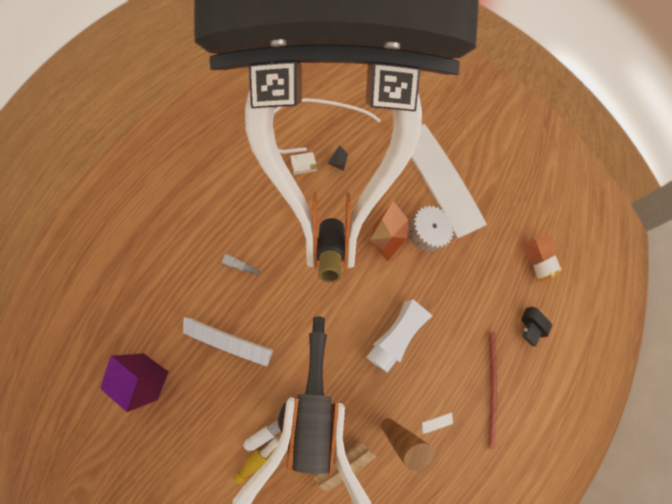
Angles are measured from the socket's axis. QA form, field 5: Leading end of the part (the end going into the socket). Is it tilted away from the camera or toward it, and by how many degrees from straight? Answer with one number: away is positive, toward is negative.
-7°
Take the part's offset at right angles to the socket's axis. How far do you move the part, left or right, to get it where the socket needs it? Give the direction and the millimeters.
4.1 mm right
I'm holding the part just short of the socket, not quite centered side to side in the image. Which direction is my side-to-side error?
Leftward.
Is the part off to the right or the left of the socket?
It's off to the left.
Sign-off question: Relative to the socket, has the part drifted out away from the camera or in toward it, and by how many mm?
Out away from the camera, 37.5 mm
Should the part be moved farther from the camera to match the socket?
No
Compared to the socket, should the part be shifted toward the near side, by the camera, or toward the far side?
Toward the near side, 37.5 mm.
